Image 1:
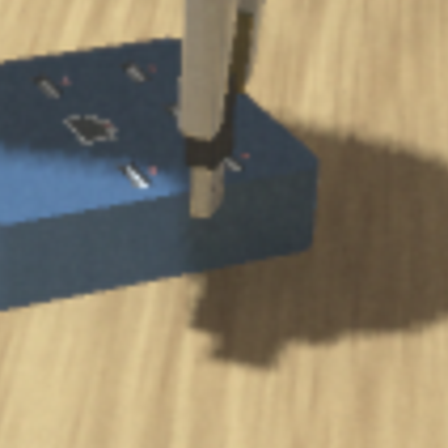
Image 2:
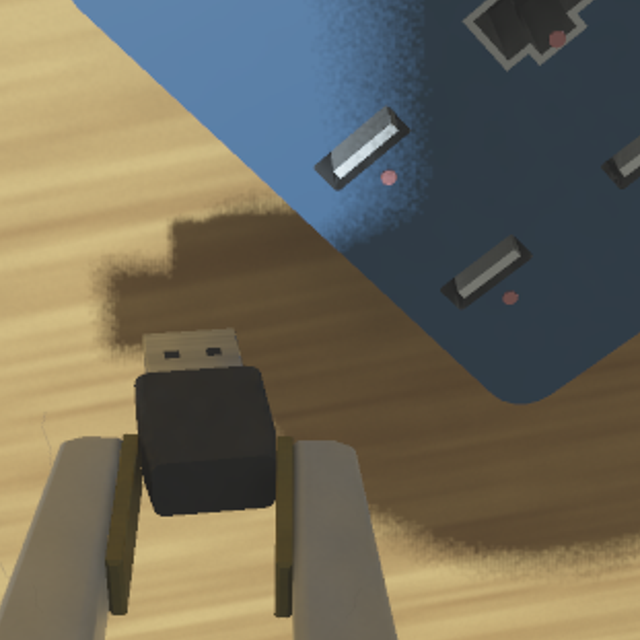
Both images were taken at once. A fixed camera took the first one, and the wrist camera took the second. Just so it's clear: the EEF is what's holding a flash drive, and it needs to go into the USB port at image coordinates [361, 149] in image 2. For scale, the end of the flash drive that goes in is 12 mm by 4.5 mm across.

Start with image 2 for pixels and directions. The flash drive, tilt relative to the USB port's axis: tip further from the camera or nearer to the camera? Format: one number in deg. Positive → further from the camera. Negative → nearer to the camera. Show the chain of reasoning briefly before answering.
If it were straight, the flash drive would be seen about 35° from end-on
It's seen about 32° from end-on
Its rear end leans 35 - 32 = 3° nearer to the camera, so its tip points further from the camera
=> 3
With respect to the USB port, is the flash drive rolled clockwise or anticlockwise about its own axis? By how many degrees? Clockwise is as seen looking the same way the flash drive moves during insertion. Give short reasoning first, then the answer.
Across its tip, its midline runs from [143, 348] to [234, 341]
Matched to the USB port, that would run from [157, 374] to [221, 315]
So it's rolled about 44° clockwise
=> 44° clockwise
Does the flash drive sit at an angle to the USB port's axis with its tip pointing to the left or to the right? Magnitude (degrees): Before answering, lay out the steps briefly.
Tip at [189, 345]
30 mm back along its center line: [214, 482]
If it were straight, that would be at [185, 496]
The difference has a component of 29.7 px to the right
At about 8.84 px/mm, that's 29.7 / 8.84 = 3.4 mm
Its rear end leans asin(3.4 / 30) = 7° that way, so its tip points to the left
=> 7° left
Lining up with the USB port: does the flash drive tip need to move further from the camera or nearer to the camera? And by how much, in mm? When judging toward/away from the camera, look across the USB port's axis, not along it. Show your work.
Image 2: tip at [189, 345], USB port at [361, 149]
Image 1: tip at [206, 208], USB port at [134, 175]
Let g be the gap along the axis, d the offset away from image 2's camera, and s the offset to the right in image 2
s ≈ -23.6 mm
In image 2 it looks 20.4 mm out along the axis: 0.46 g + 0.88 d + 0.13 s = 20.4
In image 1 it looks -6.4 mm out along the axis: 0.89 g - 0.1 d + 0.44 s = -6.4
Solving: g = 7.1 mm, d = 23.0 mm
=> 23.0 mm nearer
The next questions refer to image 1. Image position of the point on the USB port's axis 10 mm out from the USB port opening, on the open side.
[136, 137]
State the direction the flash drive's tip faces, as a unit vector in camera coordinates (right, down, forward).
[-0.05, 0.99, 0.13]
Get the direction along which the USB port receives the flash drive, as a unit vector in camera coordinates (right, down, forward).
[-0.08, 0.96, 0.25]
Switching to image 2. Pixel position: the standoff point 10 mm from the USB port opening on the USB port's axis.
[368, 187]
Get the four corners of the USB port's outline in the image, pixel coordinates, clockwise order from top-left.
[311, 167], [386, 104], [412, 130], [337, 192]
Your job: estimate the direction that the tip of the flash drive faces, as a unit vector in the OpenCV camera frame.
[-0.15, -0.55, 0.82]
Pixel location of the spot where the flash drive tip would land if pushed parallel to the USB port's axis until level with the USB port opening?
[189, 315]
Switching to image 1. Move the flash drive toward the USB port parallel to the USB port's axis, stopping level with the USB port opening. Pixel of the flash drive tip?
[204, 236]
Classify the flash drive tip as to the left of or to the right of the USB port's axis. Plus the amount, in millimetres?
17.7 mm right
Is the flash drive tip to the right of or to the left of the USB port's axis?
right
